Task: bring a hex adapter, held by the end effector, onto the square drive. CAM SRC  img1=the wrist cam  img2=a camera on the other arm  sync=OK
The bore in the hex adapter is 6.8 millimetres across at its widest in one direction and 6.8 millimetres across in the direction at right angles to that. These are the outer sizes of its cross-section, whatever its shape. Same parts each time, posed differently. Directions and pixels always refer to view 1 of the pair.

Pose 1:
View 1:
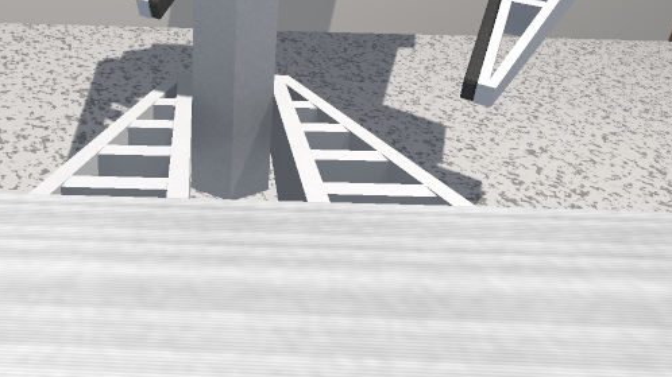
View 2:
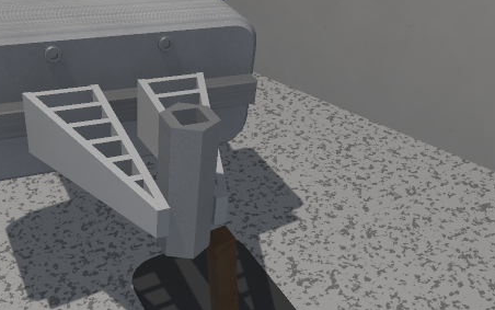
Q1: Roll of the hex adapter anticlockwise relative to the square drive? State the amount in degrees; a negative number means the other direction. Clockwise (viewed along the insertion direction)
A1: -1.2
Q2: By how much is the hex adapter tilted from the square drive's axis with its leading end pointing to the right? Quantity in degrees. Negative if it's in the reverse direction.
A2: 8.3

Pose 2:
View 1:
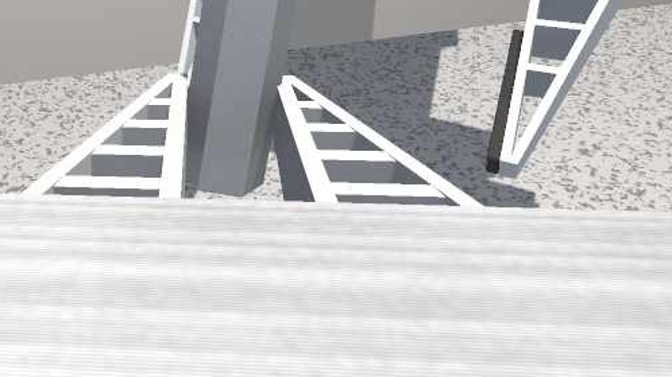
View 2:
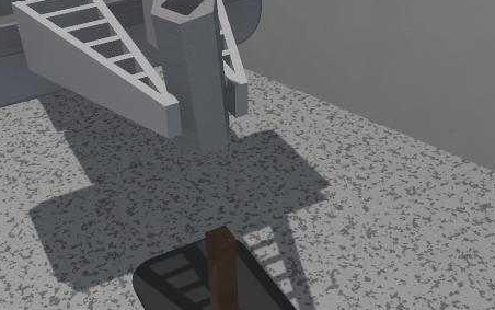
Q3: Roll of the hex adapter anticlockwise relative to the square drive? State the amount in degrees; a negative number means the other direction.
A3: 28.3
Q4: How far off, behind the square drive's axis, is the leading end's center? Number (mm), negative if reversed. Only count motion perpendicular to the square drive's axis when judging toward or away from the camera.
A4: -5.5
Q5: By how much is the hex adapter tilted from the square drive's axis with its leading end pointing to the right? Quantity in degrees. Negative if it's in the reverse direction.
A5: -7.4
